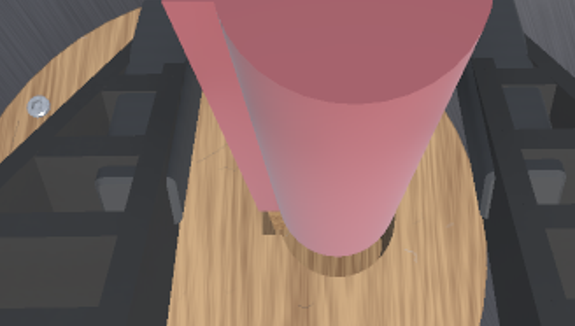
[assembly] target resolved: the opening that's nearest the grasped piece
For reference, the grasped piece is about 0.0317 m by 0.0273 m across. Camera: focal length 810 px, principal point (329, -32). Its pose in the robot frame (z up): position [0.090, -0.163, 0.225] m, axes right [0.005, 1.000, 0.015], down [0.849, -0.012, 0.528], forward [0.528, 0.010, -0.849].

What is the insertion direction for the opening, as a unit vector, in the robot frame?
[0.84, 0.00, -0.54]
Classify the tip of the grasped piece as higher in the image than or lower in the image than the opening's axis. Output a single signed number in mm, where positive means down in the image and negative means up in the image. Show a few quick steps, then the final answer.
Leading end at (337, 194), opening at (337, 215)
Gap along the axis ≈ 18.2 mm
Pushed straight in, it lands at (336, 207)
Its miss has a component of 8.1 px up in the image
Scale that way ≈ 4.1 px/mm
Offset = 8.1 / 4.1 = 2.0 mm
Answer: -2.0
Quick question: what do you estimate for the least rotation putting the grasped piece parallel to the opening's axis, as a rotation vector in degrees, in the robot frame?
[0, 0, 0]
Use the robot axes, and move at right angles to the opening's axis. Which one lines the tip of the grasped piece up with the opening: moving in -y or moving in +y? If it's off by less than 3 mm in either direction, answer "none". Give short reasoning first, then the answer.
Move right ≈ 0.2 mm, along [0.01, 1.00, 0.01]
Move down in the image ≈ 2.0 mm, along [0.54, -0.02, 0.84]
y: 0.2 × 1.0 + 2.0 × -0.02 = 0.2 mm
Answer: none
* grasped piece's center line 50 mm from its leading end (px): (340, 143)
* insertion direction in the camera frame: [0.00, 0.43, 0.90]
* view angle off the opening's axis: 9 deg
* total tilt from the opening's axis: 0 deg
